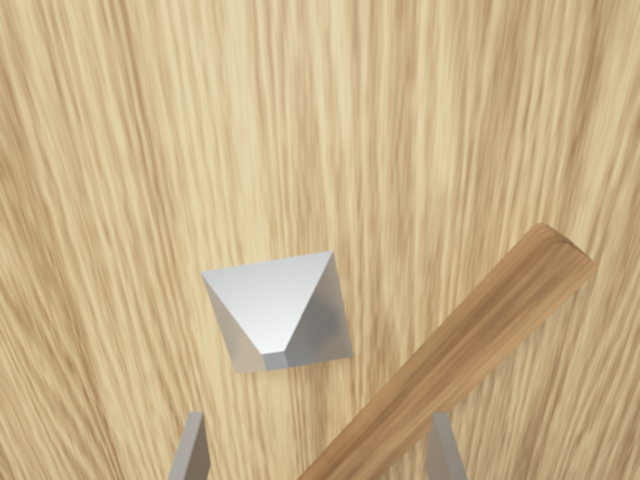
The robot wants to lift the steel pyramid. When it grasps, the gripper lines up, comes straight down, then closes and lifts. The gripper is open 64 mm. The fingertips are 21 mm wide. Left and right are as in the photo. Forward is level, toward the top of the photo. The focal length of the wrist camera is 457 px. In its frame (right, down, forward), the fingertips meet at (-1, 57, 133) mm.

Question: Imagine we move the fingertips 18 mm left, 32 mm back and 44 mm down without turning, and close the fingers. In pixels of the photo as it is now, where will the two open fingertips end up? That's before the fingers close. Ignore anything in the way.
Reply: (195, 402) and (352, 403)

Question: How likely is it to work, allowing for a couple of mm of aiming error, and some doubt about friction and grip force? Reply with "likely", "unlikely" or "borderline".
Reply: unlikely
